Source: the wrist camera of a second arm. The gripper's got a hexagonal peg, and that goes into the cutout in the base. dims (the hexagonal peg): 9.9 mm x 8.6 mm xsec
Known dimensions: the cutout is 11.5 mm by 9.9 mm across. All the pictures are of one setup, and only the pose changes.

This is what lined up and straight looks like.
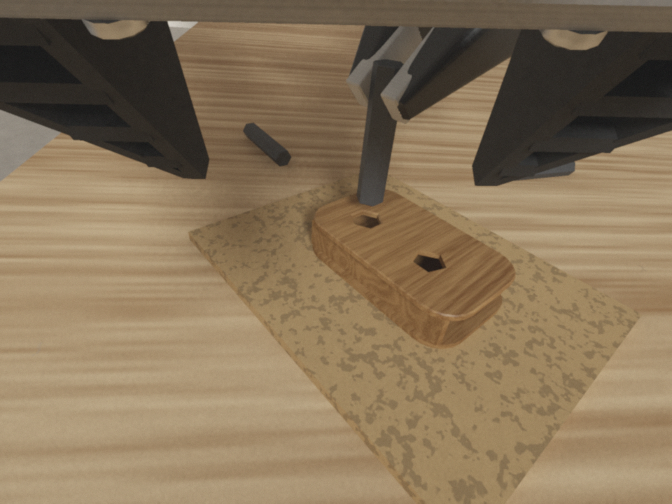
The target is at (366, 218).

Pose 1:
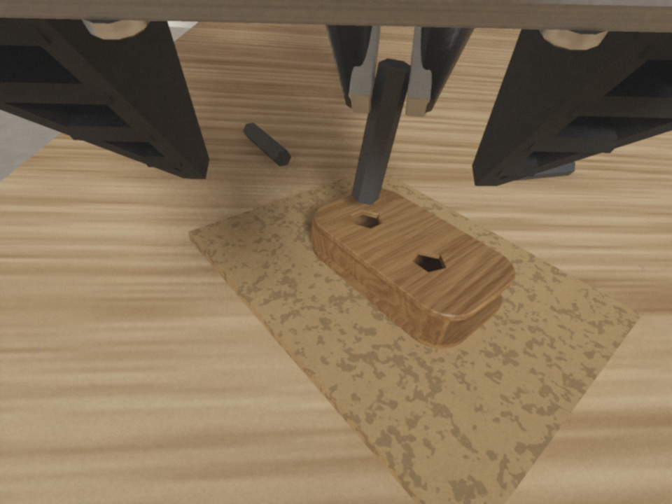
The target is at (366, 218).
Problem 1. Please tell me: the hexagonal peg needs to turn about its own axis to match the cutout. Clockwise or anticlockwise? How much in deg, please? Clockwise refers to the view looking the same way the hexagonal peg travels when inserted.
Clockwise, 17°
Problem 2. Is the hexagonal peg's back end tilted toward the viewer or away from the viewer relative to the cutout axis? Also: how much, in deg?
Toward, 4°
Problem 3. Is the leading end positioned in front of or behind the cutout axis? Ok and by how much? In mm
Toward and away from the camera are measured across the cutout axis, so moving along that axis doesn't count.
In front, 0.3 mm
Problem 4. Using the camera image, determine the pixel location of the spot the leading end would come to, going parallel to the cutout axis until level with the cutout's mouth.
(361, 218)
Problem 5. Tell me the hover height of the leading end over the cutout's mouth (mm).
8.9 mm

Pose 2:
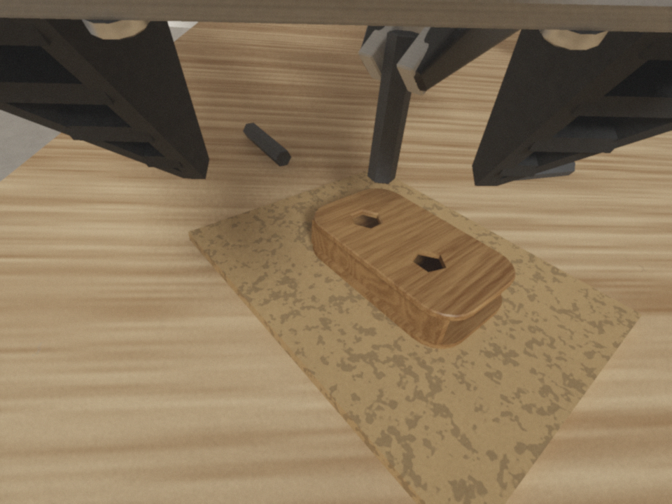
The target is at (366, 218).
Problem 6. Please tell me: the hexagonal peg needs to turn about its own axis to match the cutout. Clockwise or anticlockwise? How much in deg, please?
Clockwise, 17°
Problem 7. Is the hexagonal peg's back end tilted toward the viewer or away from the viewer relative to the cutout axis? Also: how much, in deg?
0°
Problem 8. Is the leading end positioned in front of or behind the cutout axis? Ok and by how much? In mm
Behind, 3.5 mm
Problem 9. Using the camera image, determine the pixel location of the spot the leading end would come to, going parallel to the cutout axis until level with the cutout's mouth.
(374, 214)
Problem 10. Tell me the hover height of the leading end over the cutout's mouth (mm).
15.4 mm

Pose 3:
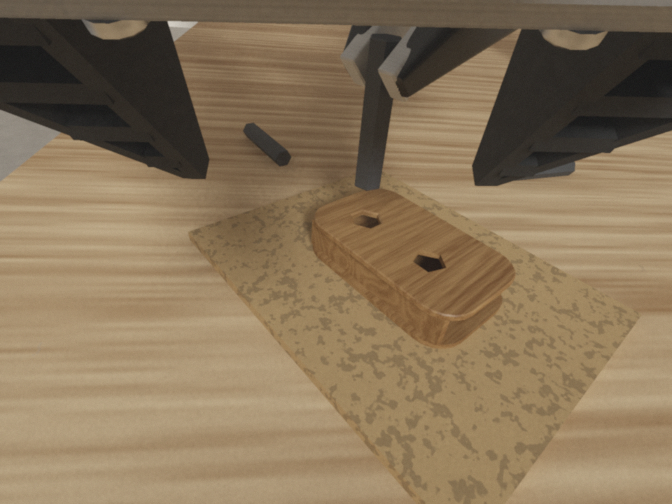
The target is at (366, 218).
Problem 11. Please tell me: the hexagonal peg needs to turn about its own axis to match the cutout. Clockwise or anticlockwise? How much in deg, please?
Anticlockwise, 17°
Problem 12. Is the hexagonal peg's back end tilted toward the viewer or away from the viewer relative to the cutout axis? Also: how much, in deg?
Toward, 1°
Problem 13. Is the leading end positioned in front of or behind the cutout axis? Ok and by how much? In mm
In front, 1.3 mm
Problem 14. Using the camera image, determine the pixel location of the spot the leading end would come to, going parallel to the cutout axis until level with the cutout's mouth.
(362, 219)
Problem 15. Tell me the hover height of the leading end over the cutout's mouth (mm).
14.7 mm

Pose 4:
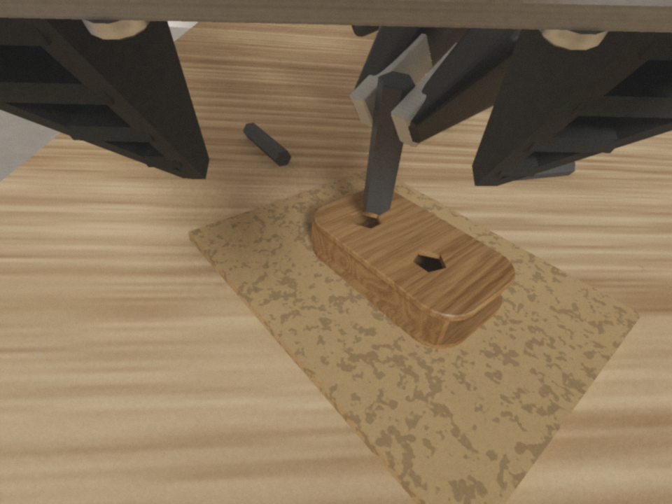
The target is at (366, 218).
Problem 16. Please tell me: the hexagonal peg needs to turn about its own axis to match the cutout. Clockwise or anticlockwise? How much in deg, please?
0°
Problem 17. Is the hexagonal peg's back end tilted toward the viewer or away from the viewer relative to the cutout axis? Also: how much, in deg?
Toward, 13°
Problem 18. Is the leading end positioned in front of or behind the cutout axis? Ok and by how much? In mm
In front, 4.2 mm
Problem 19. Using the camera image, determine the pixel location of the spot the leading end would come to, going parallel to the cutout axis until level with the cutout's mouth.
(372, 226)
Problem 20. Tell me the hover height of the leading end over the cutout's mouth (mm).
8.4 mm

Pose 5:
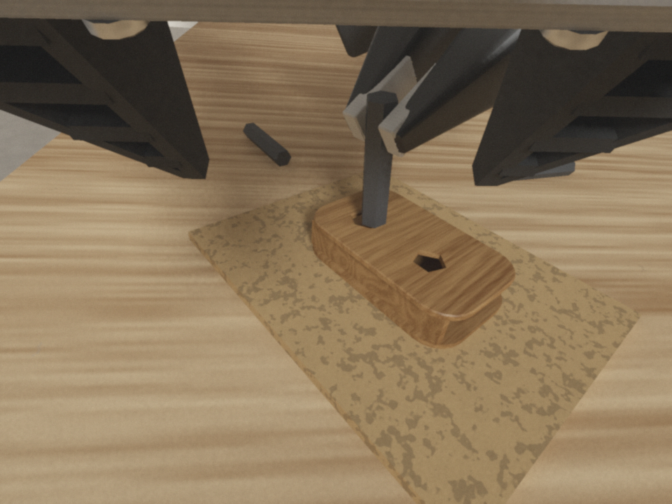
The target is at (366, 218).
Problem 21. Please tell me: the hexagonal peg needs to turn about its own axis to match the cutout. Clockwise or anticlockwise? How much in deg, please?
Anticlockwise, 10°
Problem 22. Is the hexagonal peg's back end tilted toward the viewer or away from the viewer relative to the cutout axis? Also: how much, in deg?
Toward, 5°
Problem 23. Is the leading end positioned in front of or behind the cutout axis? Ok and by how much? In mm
In front, 1.7 mm
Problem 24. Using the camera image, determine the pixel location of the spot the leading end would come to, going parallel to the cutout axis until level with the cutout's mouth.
(373, 222)
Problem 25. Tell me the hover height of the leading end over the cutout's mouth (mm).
0.6 mm

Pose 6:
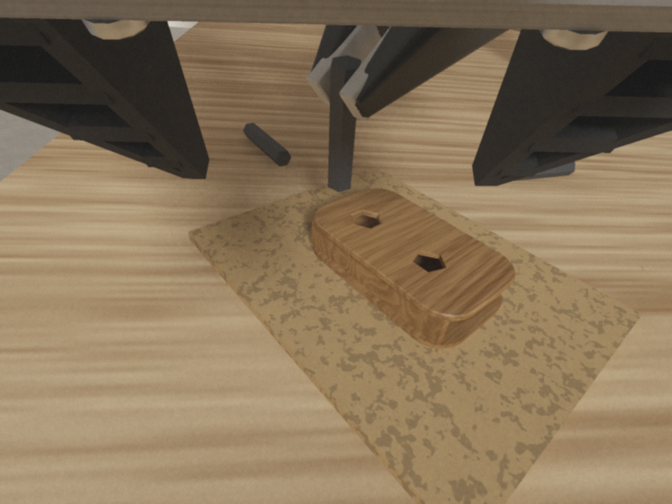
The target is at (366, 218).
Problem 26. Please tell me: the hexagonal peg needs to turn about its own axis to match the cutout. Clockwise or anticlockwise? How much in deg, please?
Anticlockwise, 14°
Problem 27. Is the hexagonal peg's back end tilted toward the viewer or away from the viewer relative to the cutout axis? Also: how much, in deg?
Toward, 11°
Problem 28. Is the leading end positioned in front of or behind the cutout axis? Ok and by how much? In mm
Behind, 9.2 mm
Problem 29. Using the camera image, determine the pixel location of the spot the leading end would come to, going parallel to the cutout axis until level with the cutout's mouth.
(337, 202)
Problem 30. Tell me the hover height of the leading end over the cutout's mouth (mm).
7.8 mm

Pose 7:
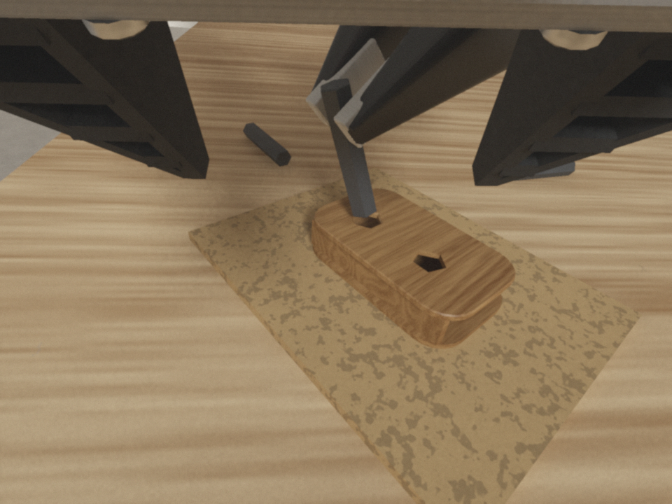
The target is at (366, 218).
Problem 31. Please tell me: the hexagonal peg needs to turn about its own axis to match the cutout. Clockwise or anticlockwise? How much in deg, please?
Anticlockwise, 7°
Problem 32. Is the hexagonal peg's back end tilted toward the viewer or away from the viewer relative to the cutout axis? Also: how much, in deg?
Toward, 4°
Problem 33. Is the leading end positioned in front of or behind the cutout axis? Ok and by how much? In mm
In front, 1.2 mm
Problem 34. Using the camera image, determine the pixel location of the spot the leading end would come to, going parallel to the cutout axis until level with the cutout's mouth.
(363, 219)
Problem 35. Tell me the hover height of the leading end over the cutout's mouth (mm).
4.0 mm
